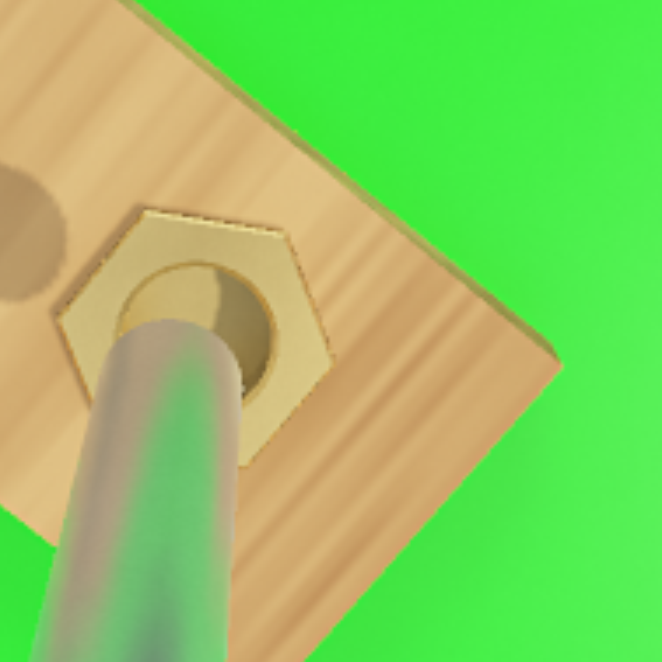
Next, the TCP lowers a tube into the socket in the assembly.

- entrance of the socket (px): (196, 342)
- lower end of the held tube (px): (170, 387)
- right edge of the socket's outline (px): (271, 343)
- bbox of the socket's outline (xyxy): [120, 268, 271, 415]
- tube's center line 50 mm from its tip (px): (137, 605)
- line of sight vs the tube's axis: 20°

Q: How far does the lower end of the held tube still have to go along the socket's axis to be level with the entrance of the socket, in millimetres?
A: Can't tell exactly when looking along the axis: roughly 20 to 45 mm. A side view would settle it.
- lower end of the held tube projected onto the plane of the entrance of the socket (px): (183, 331)
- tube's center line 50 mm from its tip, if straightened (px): (134, 540)

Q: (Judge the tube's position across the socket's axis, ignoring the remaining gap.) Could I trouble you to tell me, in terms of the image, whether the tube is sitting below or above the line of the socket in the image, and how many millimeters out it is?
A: Above, 1.2 mm

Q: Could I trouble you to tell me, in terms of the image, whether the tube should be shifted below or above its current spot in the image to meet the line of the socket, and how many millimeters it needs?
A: Below, 1.2 mm

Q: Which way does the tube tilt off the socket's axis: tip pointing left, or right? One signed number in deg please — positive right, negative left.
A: 0

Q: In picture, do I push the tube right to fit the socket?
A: Yes

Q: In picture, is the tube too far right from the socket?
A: No

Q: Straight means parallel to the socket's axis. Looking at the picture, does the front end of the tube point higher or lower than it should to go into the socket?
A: higher
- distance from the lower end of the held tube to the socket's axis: 1.8 mm
